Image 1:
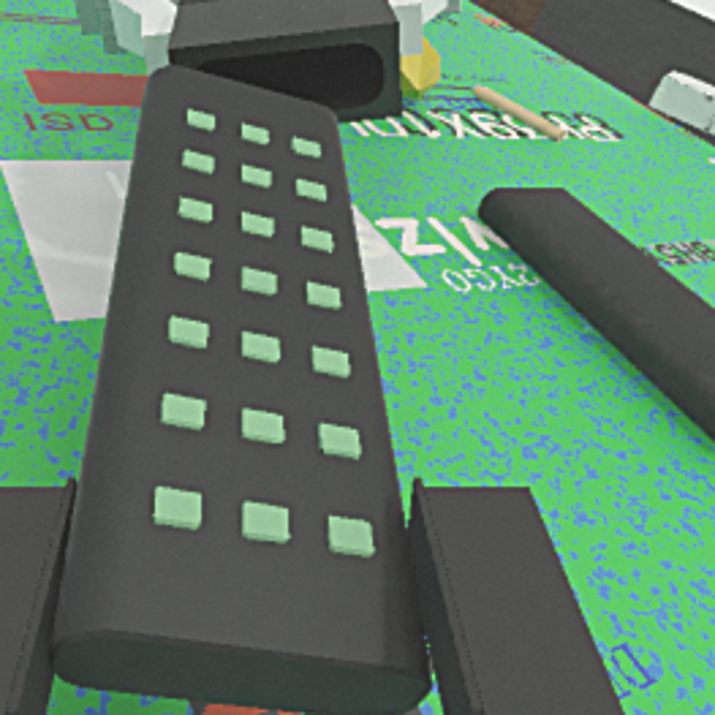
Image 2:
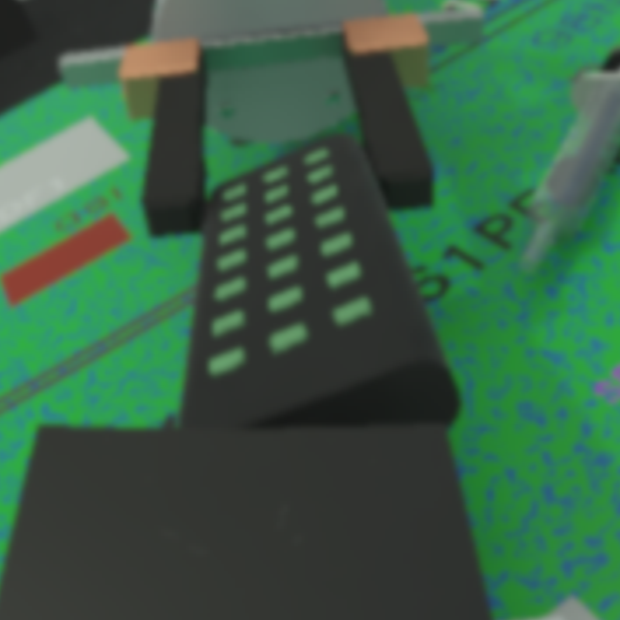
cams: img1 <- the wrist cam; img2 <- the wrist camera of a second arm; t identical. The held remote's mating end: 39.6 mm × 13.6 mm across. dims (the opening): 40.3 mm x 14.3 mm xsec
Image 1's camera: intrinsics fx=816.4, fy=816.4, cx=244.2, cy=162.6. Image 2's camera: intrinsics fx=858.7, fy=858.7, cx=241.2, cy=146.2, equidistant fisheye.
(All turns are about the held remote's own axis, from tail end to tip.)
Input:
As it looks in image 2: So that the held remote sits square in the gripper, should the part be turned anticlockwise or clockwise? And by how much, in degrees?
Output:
clockwise, 18°
